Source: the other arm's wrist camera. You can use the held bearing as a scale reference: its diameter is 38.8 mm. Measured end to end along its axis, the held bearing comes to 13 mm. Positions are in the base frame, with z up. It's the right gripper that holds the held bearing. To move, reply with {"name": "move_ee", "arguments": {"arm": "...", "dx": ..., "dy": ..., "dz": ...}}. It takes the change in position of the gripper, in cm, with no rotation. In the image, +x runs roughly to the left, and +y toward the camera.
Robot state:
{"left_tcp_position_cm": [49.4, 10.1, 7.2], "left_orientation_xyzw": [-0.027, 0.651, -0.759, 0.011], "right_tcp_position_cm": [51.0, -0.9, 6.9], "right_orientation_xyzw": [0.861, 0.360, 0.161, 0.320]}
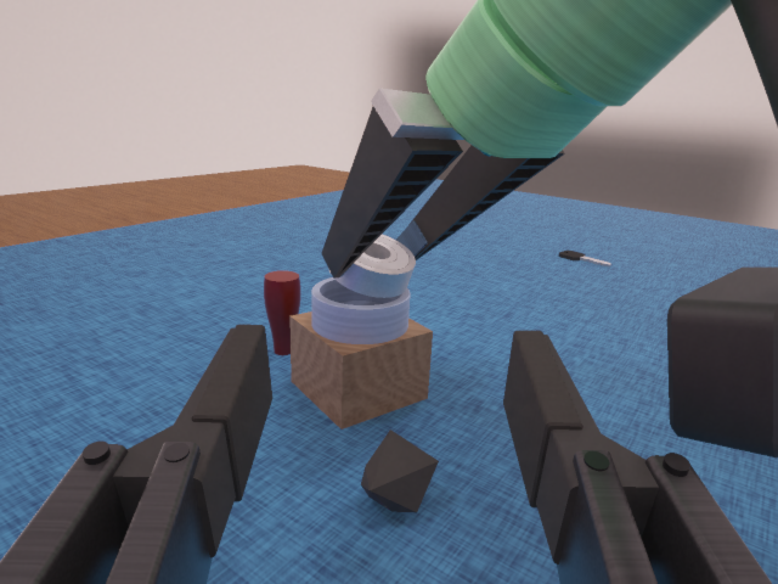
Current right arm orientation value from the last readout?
[0.861, 0.360, 0.161, 0.320]
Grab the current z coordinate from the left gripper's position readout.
7.2
